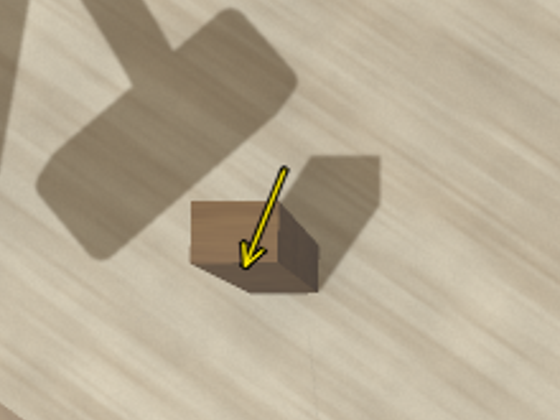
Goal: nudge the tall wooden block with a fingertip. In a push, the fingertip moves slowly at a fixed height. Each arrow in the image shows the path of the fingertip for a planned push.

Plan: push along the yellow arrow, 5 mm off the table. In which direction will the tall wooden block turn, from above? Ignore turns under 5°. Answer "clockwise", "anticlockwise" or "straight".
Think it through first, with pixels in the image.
The push goes from (284, 169) to (245, 265).
In the image, it goes mostly down.
The center of mass is at (263, 253). Projected to the push's height, it's at (282, 267).
The push's line passes left of the center of mass.
Pushing down, left of the center of mass, turns it counterclockwise.
Answer: anticlockwise
